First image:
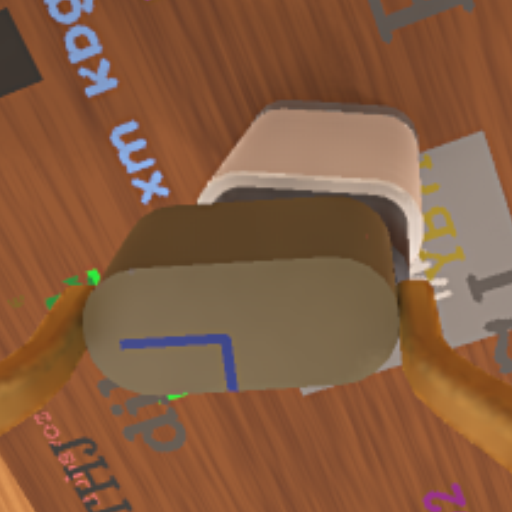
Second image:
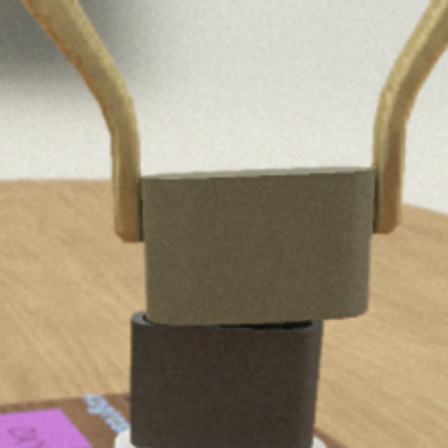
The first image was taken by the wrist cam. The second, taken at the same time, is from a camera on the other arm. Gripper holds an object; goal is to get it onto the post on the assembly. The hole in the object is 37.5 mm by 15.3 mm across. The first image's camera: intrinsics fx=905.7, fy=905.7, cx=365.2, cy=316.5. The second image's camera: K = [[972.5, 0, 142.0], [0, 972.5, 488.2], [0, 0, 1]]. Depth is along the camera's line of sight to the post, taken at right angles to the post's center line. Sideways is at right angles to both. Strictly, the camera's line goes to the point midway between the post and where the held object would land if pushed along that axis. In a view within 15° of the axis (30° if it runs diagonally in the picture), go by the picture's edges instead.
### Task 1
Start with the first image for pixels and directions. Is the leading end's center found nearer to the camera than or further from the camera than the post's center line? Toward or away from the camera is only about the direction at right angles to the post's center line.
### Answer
nearer
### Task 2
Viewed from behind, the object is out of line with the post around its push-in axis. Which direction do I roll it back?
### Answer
Clockwise
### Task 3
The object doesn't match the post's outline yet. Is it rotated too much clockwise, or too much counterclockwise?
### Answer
It's rotated too much counterclockwise.
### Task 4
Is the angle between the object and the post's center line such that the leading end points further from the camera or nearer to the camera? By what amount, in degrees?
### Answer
nearer, 1 degree
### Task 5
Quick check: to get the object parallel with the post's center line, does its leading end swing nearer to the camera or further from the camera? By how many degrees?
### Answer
further, 1 degree
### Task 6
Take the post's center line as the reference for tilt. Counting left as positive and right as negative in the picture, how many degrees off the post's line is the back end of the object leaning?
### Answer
-4°
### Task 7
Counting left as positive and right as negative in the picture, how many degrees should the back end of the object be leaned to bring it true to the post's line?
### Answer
4°
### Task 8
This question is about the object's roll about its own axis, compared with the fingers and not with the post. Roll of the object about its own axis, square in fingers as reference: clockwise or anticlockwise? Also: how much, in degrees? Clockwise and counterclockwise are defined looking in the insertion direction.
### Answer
anticlockwise, 3 degrees
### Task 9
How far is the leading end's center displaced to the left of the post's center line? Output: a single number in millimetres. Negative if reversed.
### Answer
+6.1
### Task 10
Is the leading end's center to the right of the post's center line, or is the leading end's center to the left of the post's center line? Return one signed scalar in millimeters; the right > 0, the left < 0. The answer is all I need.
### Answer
-6.1
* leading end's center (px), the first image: (258, 257)
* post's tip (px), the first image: (293, 276)
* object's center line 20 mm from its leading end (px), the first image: (245, 313)
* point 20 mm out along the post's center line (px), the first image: (277, 329)
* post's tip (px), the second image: (226, 319)
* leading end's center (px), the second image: (256, 313)
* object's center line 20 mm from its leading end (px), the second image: (257, 199)
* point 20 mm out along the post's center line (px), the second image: (232, 209)
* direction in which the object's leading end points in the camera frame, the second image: [0.04, 0.93, 0.36]
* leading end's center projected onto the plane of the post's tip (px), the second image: (255, 325)
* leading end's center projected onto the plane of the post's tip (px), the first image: (261, 252)
